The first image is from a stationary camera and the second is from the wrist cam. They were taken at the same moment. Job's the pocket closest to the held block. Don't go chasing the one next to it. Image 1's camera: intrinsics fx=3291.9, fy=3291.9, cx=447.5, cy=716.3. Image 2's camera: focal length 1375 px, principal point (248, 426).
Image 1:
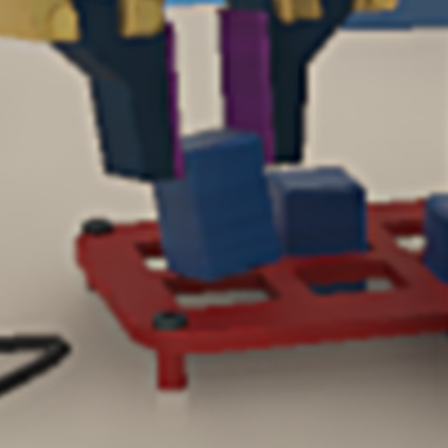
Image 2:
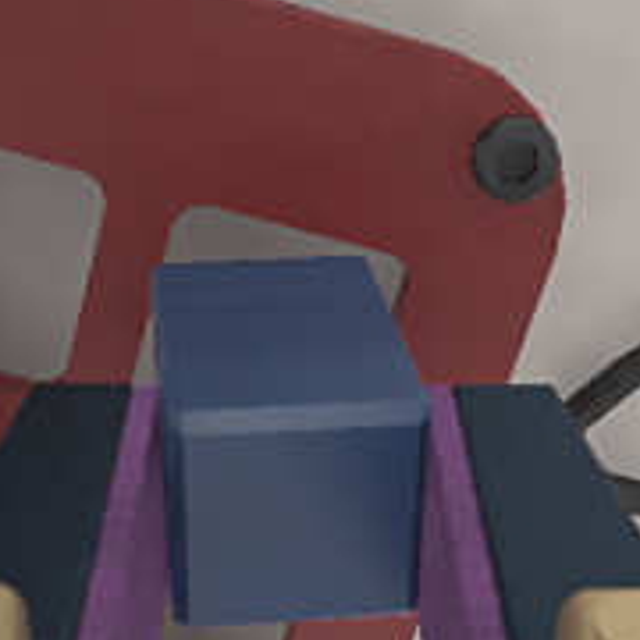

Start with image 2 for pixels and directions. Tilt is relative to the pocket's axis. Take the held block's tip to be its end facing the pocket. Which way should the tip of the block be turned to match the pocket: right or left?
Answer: Right
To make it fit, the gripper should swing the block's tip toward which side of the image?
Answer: Right
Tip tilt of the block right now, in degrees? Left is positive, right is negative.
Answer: +5°
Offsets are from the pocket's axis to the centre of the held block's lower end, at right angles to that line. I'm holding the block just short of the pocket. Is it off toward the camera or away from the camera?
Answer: It's off toward the camera.
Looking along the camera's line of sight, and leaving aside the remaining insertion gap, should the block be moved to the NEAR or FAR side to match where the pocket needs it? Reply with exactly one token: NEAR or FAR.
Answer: FAR
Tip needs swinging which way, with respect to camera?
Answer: Away from the camera.
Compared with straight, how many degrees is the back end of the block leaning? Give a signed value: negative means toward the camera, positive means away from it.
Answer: +8°
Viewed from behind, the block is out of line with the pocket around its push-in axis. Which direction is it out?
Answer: Counterclockwise
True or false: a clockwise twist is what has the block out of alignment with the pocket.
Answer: False
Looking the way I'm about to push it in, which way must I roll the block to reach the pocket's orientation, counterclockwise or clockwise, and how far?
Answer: Clockwise, 16°.
